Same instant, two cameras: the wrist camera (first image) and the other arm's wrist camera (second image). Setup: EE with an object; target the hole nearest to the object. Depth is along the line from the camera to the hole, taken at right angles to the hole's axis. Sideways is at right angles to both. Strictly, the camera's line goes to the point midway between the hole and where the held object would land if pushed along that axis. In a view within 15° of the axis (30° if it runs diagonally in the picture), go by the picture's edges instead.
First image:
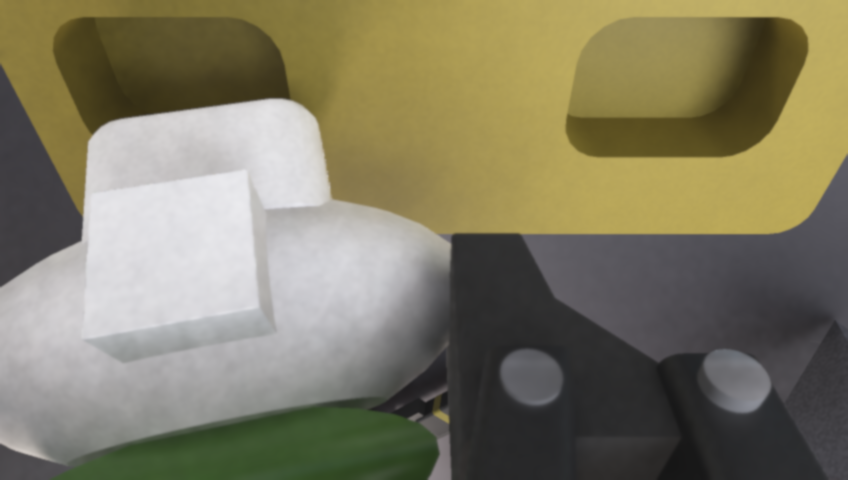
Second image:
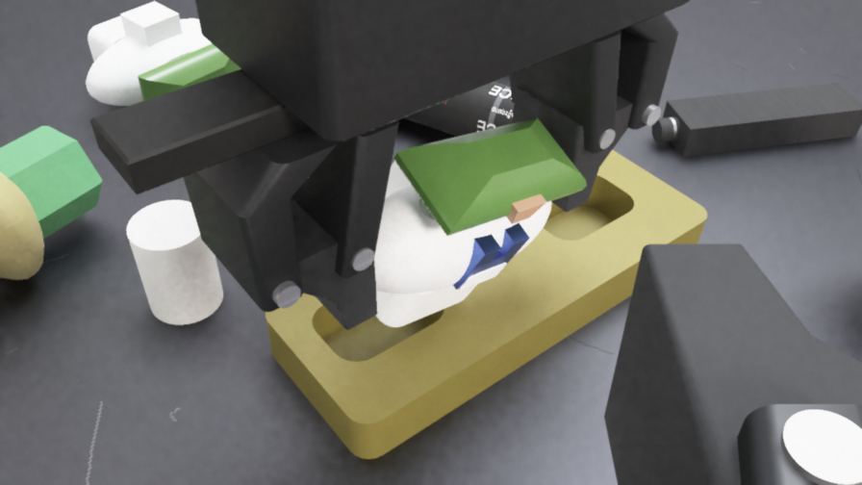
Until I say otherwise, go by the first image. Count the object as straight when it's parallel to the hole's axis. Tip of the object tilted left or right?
Left

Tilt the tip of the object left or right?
Right

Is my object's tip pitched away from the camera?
No.

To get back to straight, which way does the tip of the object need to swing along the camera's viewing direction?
Away from the camera

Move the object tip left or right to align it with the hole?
Left

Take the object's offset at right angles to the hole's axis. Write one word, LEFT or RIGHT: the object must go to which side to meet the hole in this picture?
LEFT

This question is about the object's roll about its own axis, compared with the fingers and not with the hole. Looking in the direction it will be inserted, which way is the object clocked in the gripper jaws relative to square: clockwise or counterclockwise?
Clockwise

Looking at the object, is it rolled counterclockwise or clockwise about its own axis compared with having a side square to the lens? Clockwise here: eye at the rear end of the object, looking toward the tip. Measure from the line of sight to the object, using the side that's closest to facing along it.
Counterclockwise
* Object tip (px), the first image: (217, 151)
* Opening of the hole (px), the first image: (179, 93)
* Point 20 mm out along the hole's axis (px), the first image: (121, 174)
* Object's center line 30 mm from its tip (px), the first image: (230, 369)
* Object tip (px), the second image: (410, 285)
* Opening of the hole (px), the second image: (378, 313)
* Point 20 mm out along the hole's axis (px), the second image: (376, 253)
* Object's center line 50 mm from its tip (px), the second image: (511, 151)
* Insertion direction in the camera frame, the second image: [-0.02, 0.74, 0.68]
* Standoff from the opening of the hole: 8.9 mm
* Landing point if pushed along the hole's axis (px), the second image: (410, 310)
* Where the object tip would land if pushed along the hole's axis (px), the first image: (234, 118)
